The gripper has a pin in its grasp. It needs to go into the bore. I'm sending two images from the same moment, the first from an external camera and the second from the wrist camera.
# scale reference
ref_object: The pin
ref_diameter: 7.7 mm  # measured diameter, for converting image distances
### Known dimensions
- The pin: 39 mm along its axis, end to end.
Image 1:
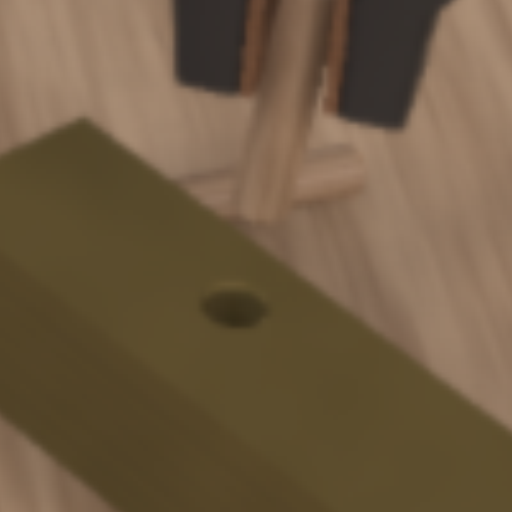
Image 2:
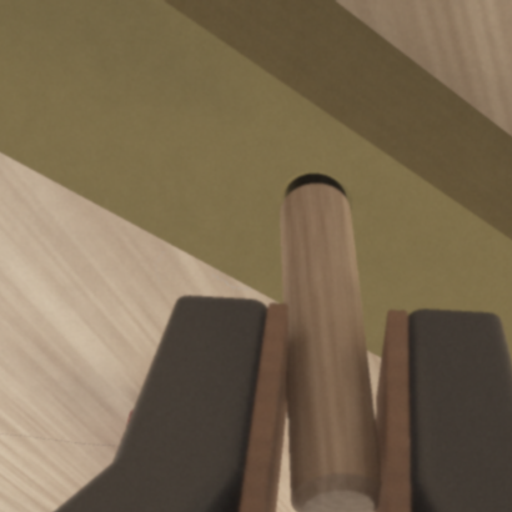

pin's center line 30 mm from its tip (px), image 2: (331, 423)
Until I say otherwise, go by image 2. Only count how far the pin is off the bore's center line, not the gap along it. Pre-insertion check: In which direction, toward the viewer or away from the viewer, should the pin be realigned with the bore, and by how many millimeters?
Away from the viewer, 7 mm
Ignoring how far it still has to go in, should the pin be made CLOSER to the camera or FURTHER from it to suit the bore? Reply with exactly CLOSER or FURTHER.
FURTHER
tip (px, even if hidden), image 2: (314, 208)
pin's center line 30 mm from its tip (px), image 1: (304, 27)
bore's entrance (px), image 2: (315, 203)
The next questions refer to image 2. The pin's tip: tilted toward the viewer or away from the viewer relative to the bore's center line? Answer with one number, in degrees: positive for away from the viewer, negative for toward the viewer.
0
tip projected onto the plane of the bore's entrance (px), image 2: (320, 154)
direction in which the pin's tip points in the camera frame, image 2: [-0.05, -0.81, 0.59]
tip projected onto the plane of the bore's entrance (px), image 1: (251, 272)
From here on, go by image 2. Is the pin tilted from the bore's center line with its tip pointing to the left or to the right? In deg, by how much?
left, 6°
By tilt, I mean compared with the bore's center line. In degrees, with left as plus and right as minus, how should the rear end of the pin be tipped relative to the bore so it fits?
+6°
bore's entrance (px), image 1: (235, 304)
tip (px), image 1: (258, 209)
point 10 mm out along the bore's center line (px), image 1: (241, 243)
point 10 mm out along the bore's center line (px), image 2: (309, 256)
